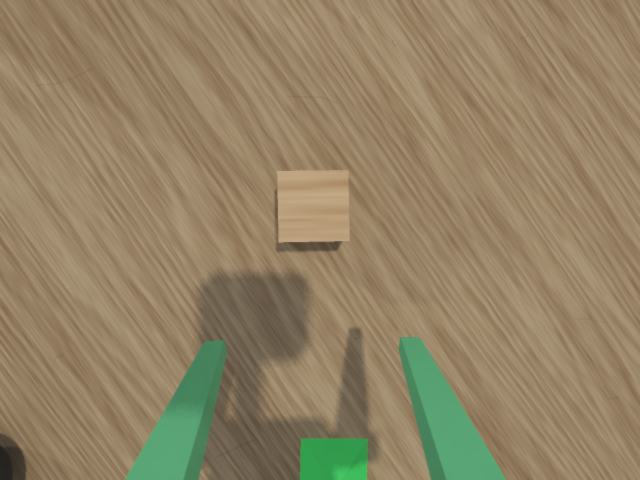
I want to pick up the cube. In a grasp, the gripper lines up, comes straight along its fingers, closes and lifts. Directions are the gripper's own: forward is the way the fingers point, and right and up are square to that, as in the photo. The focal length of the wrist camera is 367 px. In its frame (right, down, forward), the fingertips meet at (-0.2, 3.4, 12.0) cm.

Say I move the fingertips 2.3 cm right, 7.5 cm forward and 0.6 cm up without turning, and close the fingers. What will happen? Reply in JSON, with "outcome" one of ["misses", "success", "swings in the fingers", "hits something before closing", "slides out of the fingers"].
{"outcome": "hits something before closing"}

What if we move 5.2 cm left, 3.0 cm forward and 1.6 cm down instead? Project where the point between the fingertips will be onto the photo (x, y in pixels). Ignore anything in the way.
(188, 321)
